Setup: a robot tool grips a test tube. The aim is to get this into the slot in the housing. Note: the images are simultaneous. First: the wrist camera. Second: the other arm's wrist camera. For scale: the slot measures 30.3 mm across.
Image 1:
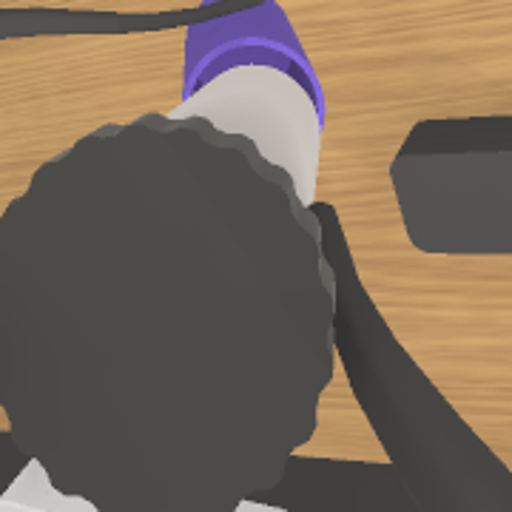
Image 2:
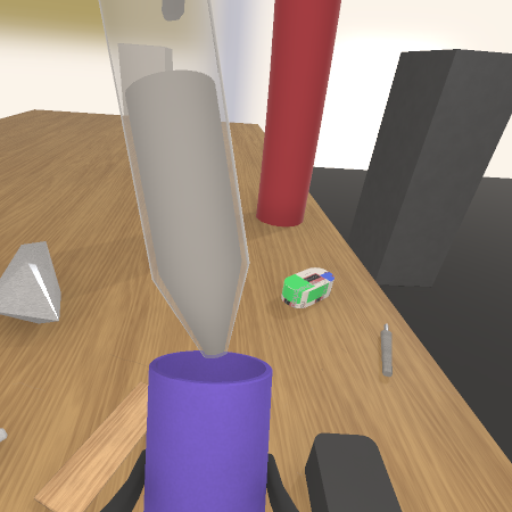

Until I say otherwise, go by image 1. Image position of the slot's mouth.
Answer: [253, 110]
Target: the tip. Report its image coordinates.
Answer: [264, 115]
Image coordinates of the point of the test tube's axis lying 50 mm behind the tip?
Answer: [240, 156]
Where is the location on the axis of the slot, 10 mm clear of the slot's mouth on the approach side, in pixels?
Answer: [256, 124]
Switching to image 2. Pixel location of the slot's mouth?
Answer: [211, 364]
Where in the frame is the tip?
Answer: [215, 354]
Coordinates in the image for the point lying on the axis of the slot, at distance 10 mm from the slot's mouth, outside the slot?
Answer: [212, 328]
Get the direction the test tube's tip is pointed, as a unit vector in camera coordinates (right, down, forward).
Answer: [0.16, 0.98, 0.15]
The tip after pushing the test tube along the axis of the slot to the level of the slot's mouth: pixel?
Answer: [214, 362]
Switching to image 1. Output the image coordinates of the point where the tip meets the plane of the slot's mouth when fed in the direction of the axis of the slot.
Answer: [263, 112]
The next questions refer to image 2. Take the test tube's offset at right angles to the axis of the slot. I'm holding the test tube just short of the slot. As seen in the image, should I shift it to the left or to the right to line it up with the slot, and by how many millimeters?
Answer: To the left, 1 mm
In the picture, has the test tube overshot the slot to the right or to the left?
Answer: It has overshot to the right.
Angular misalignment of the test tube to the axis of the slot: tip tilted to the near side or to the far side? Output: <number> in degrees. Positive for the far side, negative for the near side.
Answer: 6
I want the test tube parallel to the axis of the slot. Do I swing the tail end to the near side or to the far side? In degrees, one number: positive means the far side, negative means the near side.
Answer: 6
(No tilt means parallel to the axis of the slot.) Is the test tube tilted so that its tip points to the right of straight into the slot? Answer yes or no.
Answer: yes
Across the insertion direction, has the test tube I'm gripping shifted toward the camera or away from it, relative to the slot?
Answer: It has shifted away from the camera.
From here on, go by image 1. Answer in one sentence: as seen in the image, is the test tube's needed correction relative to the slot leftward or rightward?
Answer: Its needed correction is leftward.
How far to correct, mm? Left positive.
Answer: 2 mm
